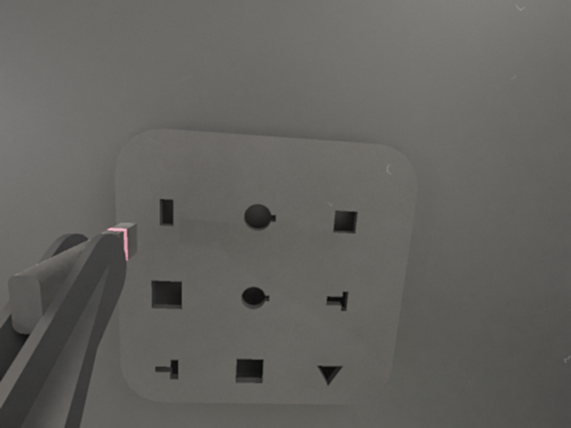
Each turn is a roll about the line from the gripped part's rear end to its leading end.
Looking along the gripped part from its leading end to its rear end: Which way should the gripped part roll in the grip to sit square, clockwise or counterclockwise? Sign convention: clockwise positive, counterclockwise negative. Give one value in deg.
3
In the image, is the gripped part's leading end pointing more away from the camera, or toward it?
away
